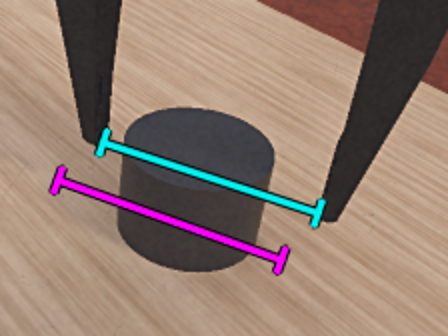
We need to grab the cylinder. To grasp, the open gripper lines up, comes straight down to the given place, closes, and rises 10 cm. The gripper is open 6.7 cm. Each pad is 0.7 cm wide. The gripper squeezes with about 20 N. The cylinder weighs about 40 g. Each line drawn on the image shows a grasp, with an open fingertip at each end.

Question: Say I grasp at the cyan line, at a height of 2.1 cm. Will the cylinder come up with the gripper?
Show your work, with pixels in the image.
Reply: Open fingertips: [103, 142] and [318, 213]
Way in: clear.
The fingers overlap it by 0.9 cm from their tips.
Width at the pads: 4.3 cm
Once gripped, the pads press on it head-on.
Weight: about 40 g
Center of mass: [192, 186], 0.2 cm horizontally from the middle of where it's gripped
The pads can hold that.
Answer: Yes
